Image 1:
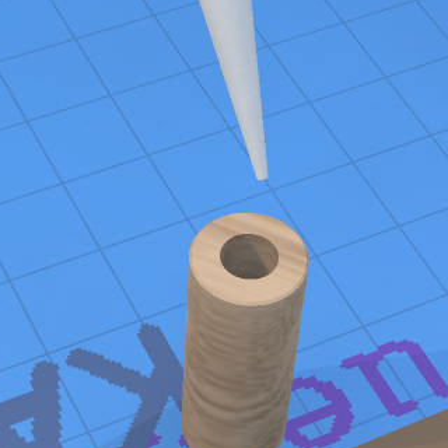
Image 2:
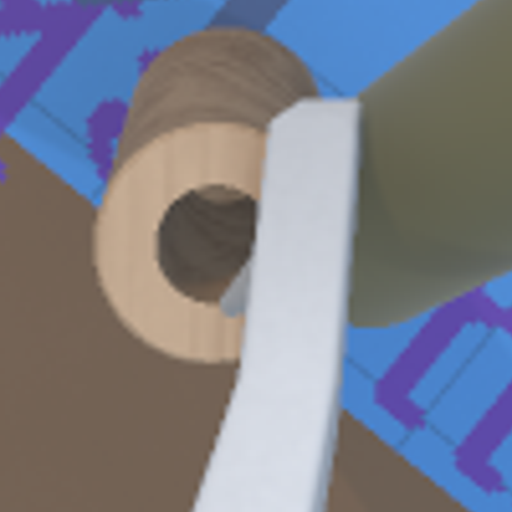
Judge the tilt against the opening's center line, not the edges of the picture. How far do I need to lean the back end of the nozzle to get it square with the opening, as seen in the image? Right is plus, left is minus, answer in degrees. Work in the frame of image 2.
-14°
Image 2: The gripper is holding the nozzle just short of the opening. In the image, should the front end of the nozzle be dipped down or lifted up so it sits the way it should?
up
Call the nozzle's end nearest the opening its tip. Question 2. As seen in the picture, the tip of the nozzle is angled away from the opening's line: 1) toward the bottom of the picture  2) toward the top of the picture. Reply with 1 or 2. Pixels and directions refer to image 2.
1
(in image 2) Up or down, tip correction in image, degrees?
Up 21°
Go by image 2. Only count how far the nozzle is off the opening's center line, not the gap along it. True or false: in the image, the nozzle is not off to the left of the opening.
True
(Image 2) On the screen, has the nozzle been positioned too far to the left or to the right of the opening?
It has been positioned too far to the right.
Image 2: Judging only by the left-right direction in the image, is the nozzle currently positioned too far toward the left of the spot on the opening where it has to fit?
No
